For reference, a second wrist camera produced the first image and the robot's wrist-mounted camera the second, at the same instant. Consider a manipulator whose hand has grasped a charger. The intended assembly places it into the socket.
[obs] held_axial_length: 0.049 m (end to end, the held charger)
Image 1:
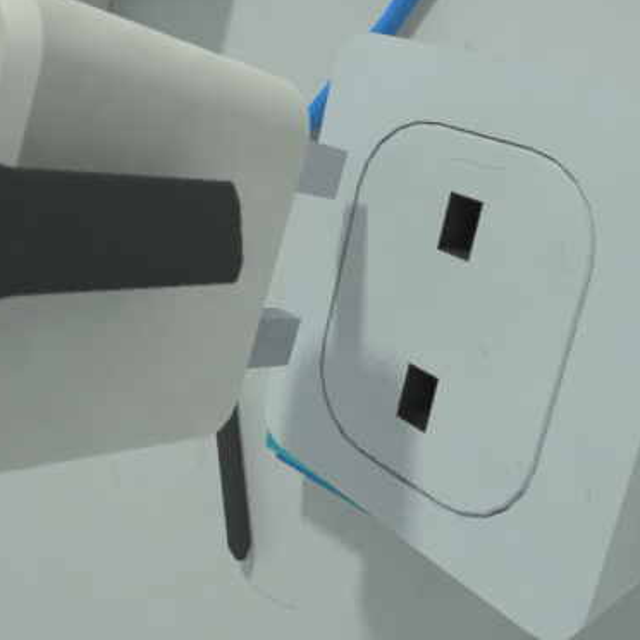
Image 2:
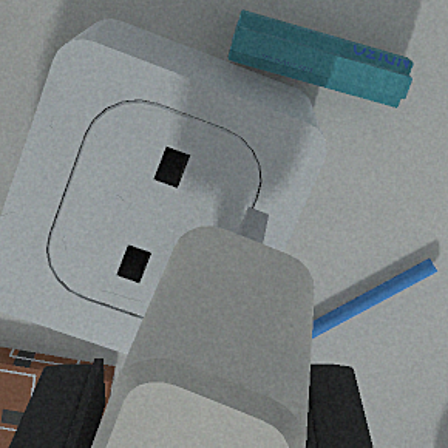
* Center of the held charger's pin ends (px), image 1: [309, 255]
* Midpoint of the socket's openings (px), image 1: [437, 313]
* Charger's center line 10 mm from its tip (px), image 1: [254, 249]
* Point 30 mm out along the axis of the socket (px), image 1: [233, 339]
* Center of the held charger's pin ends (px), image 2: [233, 269]
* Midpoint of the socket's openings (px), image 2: [152, 216]
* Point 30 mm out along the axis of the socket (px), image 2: [125, 305]
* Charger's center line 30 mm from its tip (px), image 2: [201, 390]
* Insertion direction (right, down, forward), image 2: [0.00, -0.23, 0.97]
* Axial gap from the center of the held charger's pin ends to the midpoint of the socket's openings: 0.59 cm
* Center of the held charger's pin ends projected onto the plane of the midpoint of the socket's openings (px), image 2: [233, 254]
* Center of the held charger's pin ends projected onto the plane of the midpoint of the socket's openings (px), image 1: [341, 254]

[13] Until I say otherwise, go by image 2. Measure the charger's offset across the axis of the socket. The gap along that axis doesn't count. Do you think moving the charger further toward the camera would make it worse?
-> No

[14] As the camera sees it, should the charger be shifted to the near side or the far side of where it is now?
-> the near side

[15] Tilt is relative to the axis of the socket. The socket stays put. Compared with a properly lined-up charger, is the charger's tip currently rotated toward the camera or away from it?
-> The tip is rotated 6° toward the camera.

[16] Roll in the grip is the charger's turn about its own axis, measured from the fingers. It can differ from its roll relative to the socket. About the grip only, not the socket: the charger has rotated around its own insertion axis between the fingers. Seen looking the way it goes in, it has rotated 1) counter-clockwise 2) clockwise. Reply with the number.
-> 2

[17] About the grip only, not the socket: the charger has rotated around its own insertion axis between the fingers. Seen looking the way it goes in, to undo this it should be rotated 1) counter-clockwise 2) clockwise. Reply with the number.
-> 1

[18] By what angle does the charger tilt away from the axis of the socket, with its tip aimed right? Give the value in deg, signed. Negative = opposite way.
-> 7

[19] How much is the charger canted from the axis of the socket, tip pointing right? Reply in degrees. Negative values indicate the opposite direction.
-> 7

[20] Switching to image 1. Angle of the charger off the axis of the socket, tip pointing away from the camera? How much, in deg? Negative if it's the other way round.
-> 8

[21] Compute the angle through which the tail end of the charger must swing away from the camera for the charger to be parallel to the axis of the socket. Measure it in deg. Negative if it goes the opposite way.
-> 8
